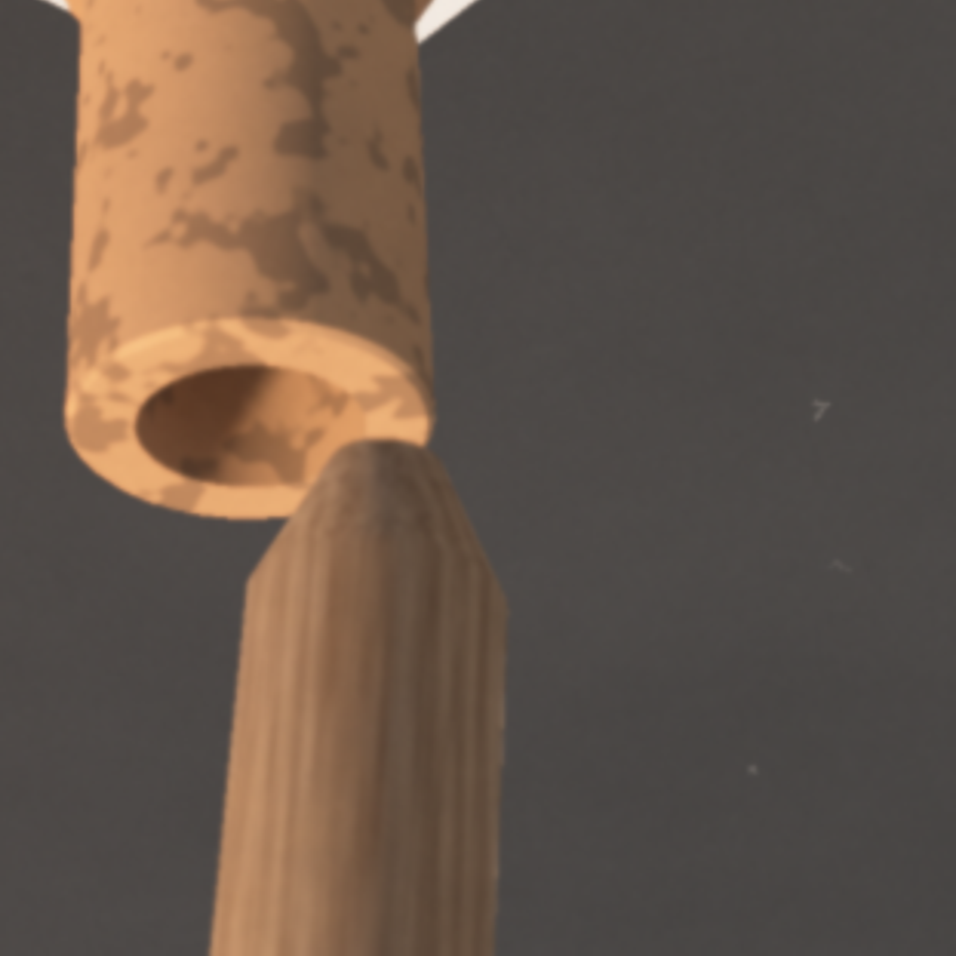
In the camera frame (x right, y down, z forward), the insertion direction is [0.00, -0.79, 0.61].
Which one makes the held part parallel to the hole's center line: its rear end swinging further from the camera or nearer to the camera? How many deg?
0.5° nearer
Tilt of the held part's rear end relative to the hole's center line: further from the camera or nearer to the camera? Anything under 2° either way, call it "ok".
ok
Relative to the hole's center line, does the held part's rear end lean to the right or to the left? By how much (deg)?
5.2° left
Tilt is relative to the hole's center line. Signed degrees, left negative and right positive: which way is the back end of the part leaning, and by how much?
-5.2°
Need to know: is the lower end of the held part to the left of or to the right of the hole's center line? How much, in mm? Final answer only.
6.8 mm right
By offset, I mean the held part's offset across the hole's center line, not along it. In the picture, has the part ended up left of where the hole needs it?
No
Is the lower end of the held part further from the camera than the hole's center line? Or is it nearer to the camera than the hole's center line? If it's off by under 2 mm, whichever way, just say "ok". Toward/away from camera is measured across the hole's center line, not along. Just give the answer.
nearer
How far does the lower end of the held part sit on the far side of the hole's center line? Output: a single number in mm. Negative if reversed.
-12.4
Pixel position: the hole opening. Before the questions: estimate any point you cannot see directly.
[250, 428]
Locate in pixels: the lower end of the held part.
[386, 467]
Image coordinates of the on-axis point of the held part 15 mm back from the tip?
[366, 755]
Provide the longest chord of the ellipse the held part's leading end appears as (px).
115
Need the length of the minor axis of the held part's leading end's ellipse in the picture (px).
59
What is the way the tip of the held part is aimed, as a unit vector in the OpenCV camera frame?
[0.09, -0.80, 0.60]
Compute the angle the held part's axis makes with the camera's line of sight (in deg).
59.4
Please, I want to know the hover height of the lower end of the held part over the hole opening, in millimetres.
10.1
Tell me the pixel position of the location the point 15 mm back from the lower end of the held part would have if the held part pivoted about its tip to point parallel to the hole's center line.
[396, 755]
